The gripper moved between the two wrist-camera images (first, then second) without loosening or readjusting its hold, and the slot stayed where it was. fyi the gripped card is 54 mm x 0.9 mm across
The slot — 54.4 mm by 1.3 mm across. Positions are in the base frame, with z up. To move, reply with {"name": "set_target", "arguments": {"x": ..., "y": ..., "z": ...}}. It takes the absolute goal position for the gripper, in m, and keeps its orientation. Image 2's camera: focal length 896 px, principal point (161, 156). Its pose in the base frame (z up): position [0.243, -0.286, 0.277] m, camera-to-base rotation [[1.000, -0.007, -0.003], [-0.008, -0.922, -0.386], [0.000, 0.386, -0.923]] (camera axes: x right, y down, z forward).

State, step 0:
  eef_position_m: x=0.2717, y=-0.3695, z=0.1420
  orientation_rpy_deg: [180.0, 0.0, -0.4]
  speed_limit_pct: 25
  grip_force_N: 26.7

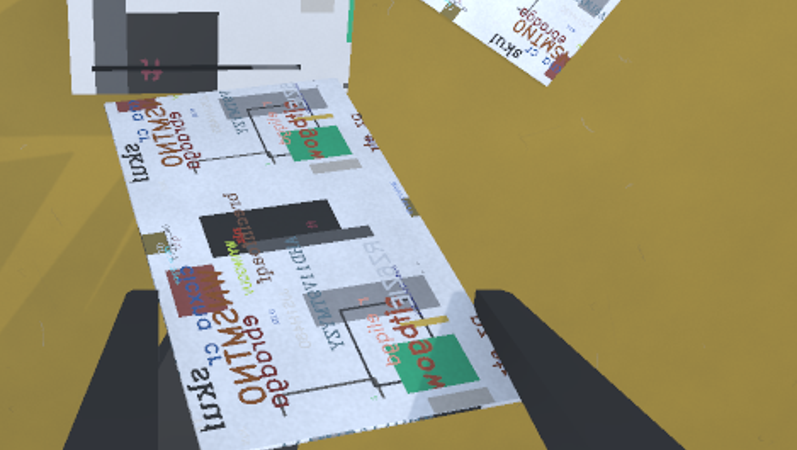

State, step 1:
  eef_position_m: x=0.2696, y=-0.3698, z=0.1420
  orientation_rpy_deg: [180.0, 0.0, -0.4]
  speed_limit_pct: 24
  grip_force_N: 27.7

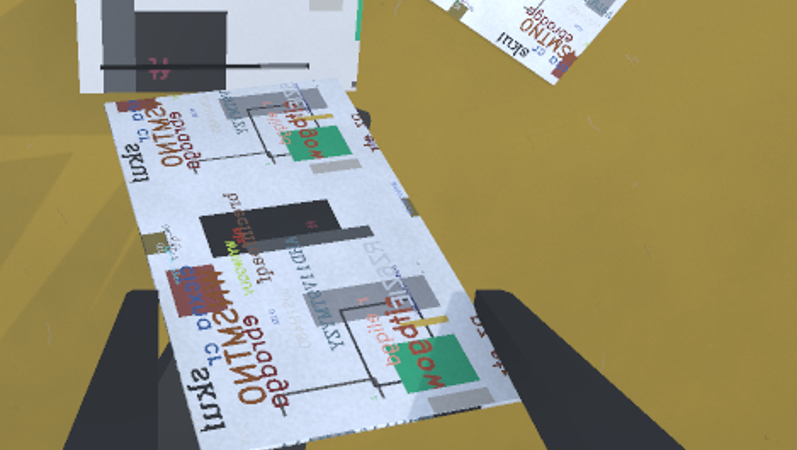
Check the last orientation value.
[180.0, 0.0, -0.4]

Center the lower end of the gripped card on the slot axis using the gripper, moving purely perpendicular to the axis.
{"name": "set_target", "arguments": {"x": 0.2671, "y": -0.3751, "z": 0.1420}}

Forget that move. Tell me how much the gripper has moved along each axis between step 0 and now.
x=-0.0021, y=-0.0003, z=0.0000

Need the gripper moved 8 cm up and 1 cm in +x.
{"name": "set_target", "arguments": {"x": 0.2796, "y": -0.3698, "z": 0.2220}}
